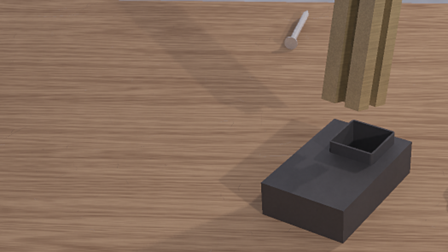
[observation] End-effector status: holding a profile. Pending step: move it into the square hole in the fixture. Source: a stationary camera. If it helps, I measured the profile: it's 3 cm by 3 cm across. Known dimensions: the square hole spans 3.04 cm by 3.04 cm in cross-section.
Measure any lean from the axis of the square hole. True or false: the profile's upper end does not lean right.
false
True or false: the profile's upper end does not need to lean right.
true
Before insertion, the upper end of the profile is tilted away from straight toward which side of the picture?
Right
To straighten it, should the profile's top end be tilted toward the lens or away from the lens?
Toward the lens, 14 degrees.
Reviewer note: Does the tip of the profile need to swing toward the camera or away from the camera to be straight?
The tip needs to swing 14° away from the camera.
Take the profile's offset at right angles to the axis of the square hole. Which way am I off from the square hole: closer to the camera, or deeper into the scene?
Deeper into the scene.
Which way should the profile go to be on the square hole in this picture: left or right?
right
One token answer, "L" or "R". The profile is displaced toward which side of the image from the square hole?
L
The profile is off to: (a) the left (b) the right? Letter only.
a
